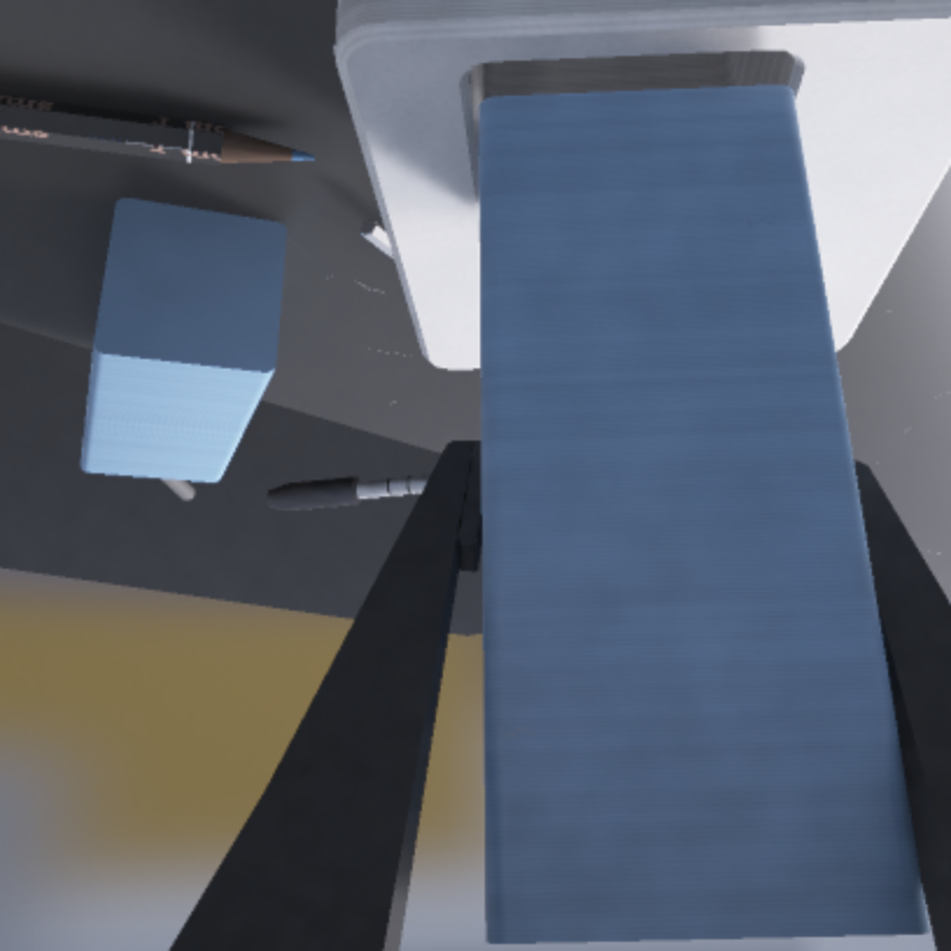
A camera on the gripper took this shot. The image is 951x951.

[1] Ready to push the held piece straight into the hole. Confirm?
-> Yes. It's lined up and straight, so guide it straight in.

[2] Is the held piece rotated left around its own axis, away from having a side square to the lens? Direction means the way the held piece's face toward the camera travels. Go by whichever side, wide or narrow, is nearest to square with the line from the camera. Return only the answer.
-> No
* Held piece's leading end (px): x=628, y=176
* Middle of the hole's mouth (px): x=624, y=153
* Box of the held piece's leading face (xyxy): [477, 83, 797, 248]
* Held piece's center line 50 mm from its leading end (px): x=660, y=590
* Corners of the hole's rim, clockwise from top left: x=466, y=68, x=800, y=54, x=750, y=221, x=487, y=231
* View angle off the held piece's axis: 58.1°
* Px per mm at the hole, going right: 8.1
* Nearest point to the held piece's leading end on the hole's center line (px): x=626, y=177
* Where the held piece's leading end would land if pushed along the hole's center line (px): x=626, y=152
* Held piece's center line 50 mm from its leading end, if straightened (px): x=660, y=590
